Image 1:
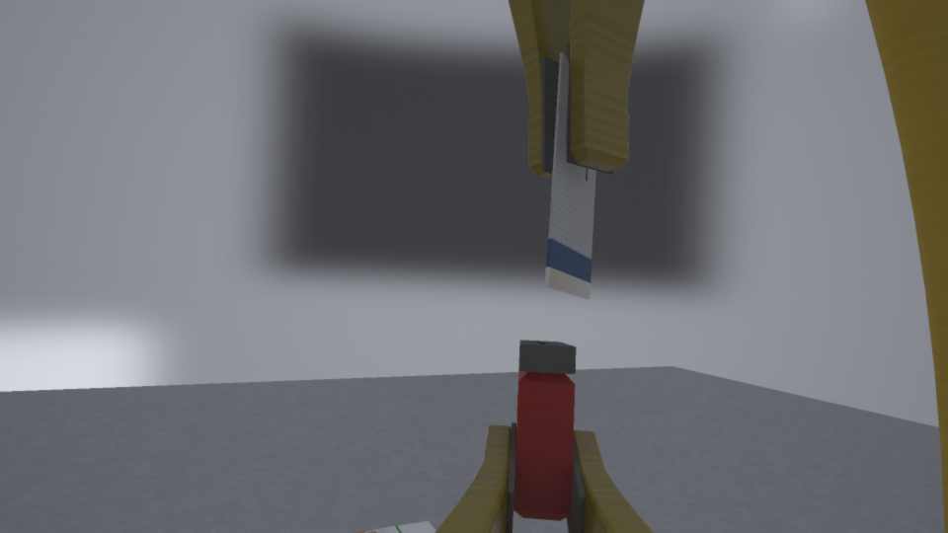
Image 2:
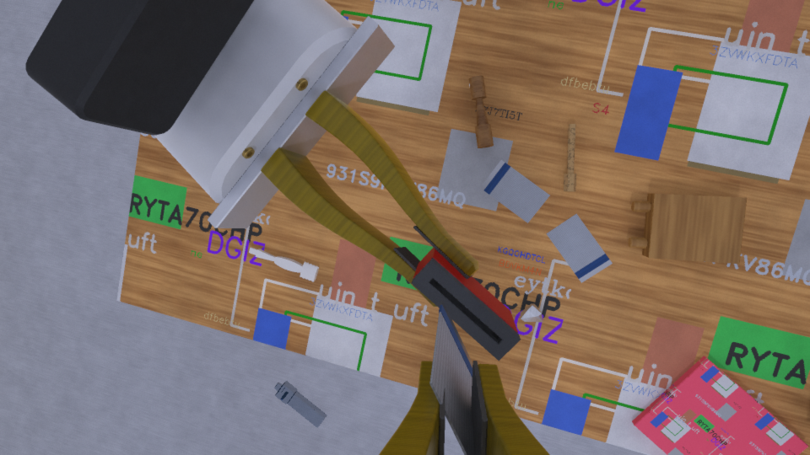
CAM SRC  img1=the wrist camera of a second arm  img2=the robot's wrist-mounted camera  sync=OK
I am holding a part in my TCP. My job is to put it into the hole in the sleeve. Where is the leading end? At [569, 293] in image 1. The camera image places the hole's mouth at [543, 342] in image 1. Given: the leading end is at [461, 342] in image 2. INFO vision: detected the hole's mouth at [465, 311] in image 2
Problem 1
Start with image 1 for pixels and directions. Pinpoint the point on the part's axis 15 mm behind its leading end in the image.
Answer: [573, 228]
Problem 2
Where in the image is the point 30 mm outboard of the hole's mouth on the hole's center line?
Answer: [548, 209]
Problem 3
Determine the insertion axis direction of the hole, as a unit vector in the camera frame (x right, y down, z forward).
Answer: [-0.05, 0.99, -0.11]
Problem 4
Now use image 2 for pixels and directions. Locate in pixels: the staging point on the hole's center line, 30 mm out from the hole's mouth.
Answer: [468, 347]
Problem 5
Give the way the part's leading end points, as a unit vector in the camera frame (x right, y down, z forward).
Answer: [0.12, -0.17, 0.98]
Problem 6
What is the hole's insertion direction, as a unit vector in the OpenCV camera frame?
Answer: [0.11, -0.15, 0.98]
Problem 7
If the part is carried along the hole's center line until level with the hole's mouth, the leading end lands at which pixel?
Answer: [461, 329]
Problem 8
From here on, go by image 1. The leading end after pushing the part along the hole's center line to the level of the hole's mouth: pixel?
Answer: [568, 343]
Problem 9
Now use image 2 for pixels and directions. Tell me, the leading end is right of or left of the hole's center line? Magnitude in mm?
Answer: 1.8 mm left
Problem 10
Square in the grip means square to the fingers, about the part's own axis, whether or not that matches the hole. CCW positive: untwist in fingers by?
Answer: -26°
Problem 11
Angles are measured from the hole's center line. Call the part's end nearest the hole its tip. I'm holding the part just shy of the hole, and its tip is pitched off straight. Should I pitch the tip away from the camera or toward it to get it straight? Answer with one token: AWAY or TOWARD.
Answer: AWAY
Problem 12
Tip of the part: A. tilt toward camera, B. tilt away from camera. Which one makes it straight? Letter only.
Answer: B
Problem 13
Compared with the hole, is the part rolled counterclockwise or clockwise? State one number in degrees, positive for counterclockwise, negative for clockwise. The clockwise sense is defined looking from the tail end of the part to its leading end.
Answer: -23
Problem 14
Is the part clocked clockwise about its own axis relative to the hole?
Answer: yes
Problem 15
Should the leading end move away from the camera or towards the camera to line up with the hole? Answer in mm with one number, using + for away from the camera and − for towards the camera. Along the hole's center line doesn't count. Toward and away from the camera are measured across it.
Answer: -6.2
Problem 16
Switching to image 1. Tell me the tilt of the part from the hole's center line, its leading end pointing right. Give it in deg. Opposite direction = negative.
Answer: -1
